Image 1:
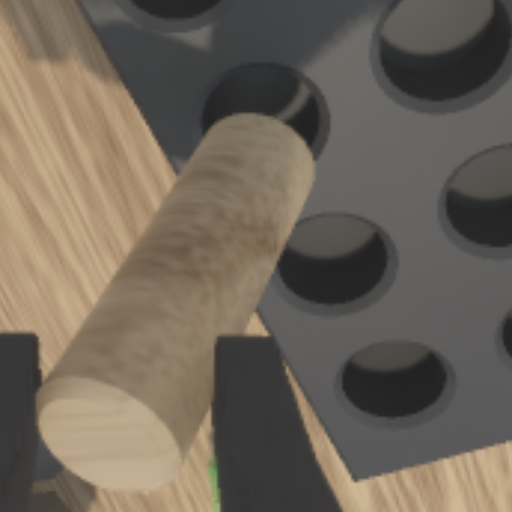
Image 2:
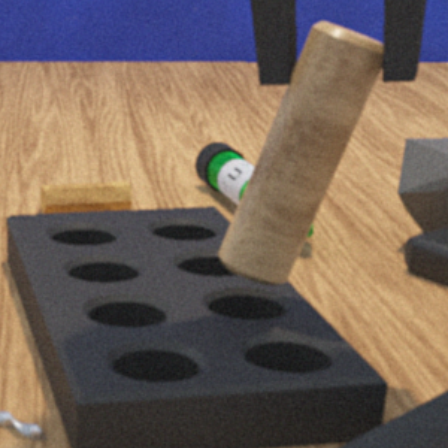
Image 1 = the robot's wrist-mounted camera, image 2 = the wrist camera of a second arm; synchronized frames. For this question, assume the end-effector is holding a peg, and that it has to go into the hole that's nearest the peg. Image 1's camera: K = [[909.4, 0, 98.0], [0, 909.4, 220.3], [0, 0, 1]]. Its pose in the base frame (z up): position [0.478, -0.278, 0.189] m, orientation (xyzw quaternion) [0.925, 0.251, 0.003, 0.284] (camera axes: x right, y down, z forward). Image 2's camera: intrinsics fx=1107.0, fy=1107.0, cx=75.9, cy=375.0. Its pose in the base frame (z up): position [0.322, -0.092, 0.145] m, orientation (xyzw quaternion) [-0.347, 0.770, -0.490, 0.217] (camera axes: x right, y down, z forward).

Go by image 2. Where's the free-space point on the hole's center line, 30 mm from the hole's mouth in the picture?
(254, 209)
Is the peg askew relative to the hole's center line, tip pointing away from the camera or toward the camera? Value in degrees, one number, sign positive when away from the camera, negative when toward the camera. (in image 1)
-5
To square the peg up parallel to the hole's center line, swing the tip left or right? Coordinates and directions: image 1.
Left
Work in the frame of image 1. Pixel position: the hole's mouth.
(259, 126)
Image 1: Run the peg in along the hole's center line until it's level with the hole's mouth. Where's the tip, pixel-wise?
(259, 137)
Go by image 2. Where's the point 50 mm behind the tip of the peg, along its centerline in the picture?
(316, 118)
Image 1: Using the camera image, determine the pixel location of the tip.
(259, 158)
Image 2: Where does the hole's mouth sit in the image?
(247, 302)
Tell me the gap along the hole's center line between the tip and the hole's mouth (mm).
9 mm
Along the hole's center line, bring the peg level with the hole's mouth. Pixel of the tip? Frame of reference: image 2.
(248, 300)
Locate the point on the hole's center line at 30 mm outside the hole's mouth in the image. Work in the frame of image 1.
(262, 201)
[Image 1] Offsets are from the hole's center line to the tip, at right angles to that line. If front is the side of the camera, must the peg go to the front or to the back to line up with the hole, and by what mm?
To the front, 2 mm.
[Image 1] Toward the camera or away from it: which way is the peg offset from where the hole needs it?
Away
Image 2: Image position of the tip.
(250, 271)
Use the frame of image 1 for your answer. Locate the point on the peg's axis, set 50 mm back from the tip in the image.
(165, 327)
